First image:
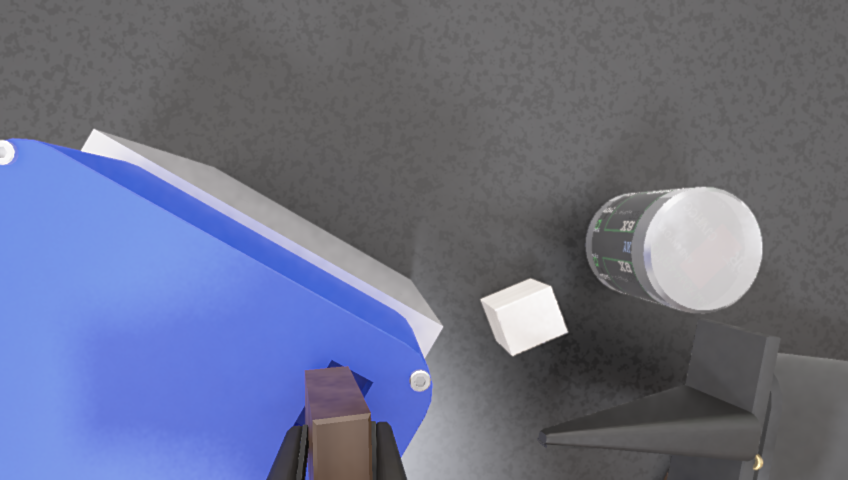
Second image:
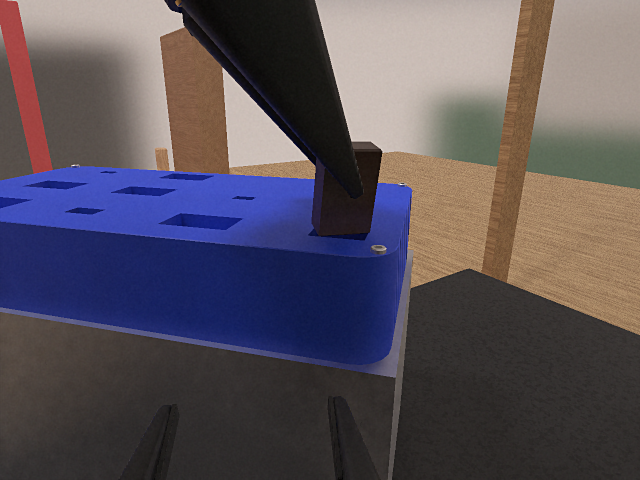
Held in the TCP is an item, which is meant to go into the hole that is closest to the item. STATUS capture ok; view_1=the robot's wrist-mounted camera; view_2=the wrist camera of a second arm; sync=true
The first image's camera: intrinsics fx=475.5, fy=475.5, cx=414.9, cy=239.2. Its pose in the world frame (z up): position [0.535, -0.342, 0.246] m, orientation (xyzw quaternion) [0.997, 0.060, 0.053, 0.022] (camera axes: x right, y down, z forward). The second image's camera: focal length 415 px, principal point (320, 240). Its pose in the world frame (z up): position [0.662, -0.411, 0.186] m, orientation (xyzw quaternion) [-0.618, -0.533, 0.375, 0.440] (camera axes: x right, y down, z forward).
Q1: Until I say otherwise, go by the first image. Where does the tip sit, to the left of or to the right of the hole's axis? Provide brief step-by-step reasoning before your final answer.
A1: Tip at (327, 408), hole at (330, 408)
Gap along the axis ≈ 1.1 mm
Pushed straight in, it lands at (327, 406)
Its miss has a component of 3.5 px to the left
Scale that way ≈ 4.59 px/mm
Offset = 3.5 / 4.59 = 0.8 mm
Answer: Left
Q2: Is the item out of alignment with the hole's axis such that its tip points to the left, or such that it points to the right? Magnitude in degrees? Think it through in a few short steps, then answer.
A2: Tip at (327, 408)
20 mm back along its center line: (337, 448)
If it were straight, that would be at (317, 454)
The difference has a component of 18.2 px to the right
At about 5.72 px/mm, that's 18.2 / 5.72 = 3.2 mm
Its rear end leans asin(3.2 / 20) = 9° that way, so its tip points to the left
Answer: 9 degrees left
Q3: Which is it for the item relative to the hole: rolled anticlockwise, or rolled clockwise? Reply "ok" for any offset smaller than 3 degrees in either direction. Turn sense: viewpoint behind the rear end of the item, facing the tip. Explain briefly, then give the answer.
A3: Across its tip, its midline runs from (308, 410) to (346, 406)
Matched to the hole, that would run from (310, 400) to (343, 415)
So it's rolled about 31° anticlockwise
Answer: Anticlockwise
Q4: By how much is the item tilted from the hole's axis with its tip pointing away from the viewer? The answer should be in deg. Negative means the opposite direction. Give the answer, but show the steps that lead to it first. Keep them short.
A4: Tip at (327, 408)
20 mm back along its center line: (337, 448)
If it were straight, that would be at (317, 454)
The difference has a component of 7.1 px toward the viewer
At about 5.6 px/mm, that's 7.1 / 5.6 = 1.3 mm
Its rear end leans asin(1.3 / 20) = 4° that way, so its tip points away from the viewer
Answer: +4
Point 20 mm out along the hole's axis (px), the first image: (322, 454)
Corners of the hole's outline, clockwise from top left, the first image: (331, 359), (373, 382), (329, 457), (287, 435)
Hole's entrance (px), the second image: (339, 233)
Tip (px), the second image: (340, 229)
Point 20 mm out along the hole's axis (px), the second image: (340, 174)
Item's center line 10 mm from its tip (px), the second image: (343, 202)
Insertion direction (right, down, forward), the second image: [-0.01, 0.94, 0.33]
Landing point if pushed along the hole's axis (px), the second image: (340, 232)
